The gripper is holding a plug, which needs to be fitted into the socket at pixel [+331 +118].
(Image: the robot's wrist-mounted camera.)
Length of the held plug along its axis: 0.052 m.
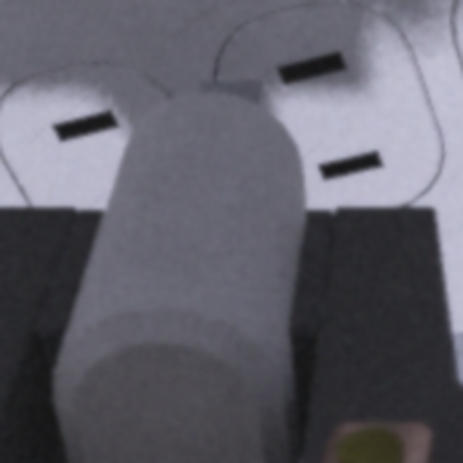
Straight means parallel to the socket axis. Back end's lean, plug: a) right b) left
a
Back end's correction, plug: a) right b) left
b
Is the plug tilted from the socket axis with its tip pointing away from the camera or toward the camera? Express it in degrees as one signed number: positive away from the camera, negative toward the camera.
4
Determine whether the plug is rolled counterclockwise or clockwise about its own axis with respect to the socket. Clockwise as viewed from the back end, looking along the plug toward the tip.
clockwise
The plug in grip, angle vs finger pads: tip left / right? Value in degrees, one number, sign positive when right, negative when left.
-3
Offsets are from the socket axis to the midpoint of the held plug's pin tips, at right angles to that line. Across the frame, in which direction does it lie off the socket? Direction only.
left
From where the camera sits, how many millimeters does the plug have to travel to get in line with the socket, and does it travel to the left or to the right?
9.2 mm, to the right
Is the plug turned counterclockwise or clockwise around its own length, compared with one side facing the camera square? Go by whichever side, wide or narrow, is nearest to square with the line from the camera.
counterclockwise
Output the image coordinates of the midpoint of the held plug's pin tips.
(238, 140)
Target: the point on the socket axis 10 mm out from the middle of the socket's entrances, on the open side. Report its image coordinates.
(324, 169)
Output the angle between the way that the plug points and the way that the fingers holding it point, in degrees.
4°
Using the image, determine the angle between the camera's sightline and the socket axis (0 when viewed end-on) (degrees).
32°
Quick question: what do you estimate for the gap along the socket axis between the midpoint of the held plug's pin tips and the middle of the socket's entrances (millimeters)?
4.6 mm
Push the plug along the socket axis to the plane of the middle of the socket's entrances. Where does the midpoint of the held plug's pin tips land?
(244, 117)
